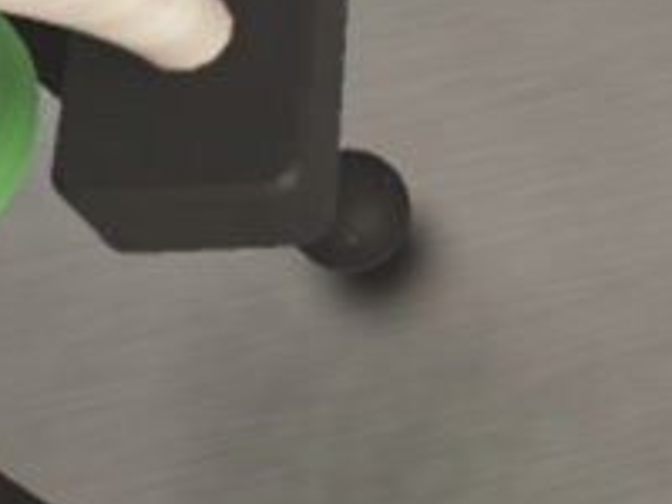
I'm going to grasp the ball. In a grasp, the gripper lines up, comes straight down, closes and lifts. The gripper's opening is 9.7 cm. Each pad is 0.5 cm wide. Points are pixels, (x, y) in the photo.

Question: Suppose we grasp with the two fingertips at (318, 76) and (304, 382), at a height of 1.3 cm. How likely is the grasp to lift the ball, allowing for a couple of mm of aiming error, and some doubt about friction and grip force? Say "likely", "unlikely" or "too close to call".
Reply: too close to call
